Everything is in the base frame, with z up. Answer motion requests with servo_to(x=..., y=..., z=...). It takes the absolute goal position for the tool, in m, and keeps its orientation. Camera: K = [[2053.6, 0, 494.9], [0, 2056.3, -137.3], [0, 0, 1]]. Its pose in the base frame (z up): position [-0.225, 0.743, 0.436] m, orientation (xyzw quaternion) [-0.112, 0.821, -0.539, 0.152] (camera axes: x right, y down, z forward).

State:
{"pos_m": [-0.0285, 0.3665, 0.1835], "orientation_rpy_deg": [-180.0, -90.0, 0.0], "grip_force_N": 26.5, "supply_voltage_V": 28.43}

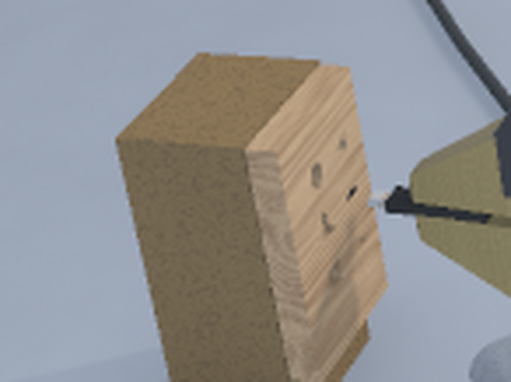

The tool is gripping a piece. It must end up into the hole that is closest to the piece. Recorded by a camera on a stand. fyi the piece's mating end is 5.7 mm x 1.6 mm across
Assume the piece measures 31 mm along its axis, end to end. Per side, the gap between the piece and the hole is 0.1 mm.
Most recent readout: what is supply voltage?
28.43 V
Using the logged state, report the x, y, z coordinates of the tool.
[-0.0285, 0.3665, 0.1835]
